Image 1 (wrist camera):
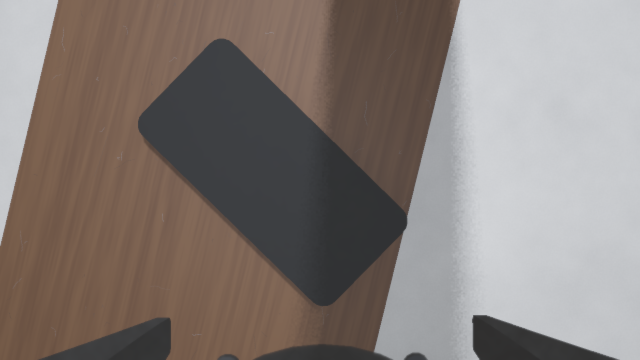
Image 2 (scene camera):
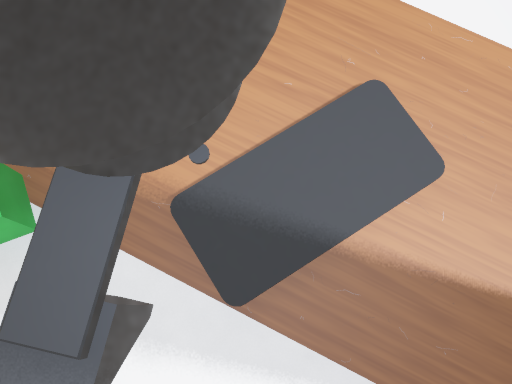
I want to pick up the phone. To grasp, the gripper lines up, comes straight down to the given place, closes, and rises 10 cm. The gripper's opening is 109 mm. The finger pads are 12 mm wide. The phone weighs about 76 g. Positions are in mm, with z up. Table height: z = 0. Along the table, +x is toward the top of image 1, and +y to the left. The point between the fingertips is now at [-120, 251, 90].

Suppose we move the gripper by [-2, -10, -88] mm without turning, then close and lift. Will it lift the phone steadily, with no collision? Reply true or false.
false

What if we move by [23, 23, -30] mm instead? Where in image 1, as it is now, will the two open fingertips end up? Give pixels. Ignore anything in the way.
[142, 254] and [393, 252]

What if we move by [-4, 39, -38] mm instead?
[113, 312] and [354, 310]
